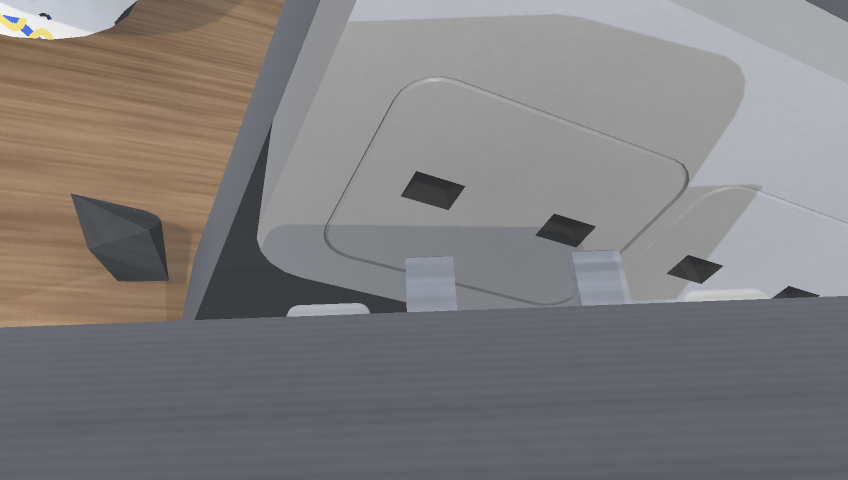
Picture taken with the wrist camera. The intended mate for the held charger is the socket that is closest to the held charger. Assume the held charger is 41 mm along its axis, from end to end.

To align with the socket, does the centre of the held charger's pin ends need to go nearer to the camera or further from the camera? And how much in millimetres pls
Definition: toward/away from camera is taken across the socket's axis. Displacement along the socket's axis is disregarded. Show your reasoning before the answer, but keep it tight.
Leading end at (510, 259), socket at (501, 211)
Gap along the axis ≈ 9.1 mm
Pushed straight in, it lands at (502, 211)
Its miss has a component of 0.6 px nearer to the camera
Scale that way ≈ 4.7 px/mm
Offset = 0.6 / 4.7 = 0.1 mm
=> Further, 0.1 mm

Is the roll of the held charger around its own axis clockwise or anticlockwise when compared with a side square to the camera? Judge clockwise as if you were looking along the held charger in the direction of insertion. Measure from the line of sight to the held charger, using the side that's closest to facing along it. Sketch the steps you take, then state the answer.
Across its leading end, its midline runs from (405, 263) to (615, 256)
Square to the camera, that would run from (407, 273) to (617, 245)
So it's rolled about 9° clockwise
=> Clockwise

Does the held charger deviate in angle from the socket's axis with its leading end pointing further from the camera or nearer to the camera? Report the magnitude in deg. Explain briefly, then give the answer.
If it were straight, the held charger would be seen about 52° from end-on
It's seen about 55° from end-on
Its rear end leans 55 - 52 = 3° further from the camera, so its leading end points nearer to the camera
=> Nearer, 3°

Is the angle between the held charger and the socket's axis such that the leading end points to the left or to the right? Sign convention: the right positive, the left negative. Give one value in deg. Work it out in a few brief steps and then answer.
Leading end at (510, 259)
10 mm back along its center line: (519, 324)
If it were straight, that would be at (521, 321)
The difference has a component of 2.2 px to the left
At about 7.98 px/mm, that's 2.2 / 7.98 = 0.3 mm
Its rear end leans asin(0.3 / 10) = 2° that way, so its leading end points to the right
=> 2

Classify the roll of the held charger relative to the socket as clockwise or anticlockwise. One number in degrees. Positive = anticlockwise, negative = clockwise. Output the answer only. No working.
26

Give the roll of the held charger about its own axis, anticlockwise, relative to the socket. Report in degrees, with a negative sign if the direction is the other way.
26
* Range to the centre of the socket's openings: 10.2 cm
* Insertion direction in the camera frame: [-0.05, -0.76, 0.65]
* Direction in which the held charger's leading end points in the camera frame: [-0.03, -0.80, 0.60]
